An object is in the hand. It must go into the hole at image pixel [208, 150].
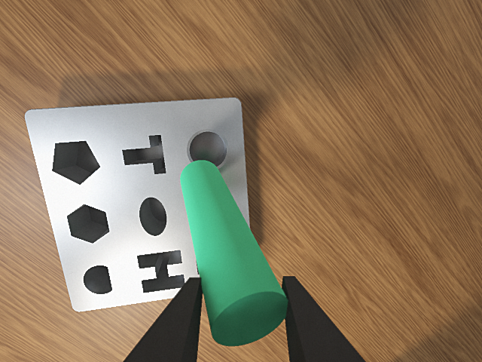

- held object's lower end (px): [200, 178]
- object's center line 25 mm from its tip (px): [206, 195]
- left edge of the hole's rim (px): [189, 150]
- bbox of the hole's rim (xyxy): [189, 131, 226, 169]
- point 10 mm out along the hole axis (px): [208, 151]
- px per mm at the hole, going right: 1.3
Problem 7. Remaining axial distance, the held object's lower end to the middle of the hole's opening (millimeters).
Can't tell exactly from nearly end-on: roughly 1 to 22 mm. A side view would help.
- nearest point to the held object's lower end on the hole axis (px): [208, 152]
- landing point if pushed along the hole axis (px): [201, 174]
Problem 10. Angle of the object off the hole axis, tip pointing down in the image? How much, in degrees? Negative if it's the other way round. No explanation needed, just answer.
-16.9
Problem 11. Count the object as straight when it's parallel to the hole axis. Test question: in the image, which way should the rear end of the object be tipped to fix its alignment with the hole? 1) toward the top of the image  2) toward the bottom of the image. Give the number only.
1
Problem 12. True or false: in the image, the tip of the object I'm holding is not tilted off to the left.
False
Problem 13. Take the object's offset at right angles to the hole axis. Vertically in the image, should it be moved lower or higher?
Higher
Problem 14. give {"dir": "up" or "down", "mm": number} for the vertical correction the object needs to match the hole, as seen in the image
{"dir": "up", "mm": 19.3}
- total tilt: 20.1°
